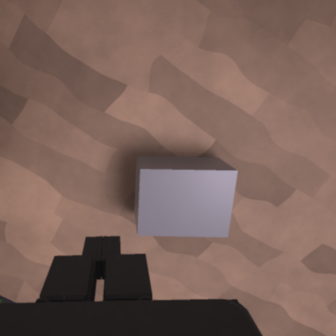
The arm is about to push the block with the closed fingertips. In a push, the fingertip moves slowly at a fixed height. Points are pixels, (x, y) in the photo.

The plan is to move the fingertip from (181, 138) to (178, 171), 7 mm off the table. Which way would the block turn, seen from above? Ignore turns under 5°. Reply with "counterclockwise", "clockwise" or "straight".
straight
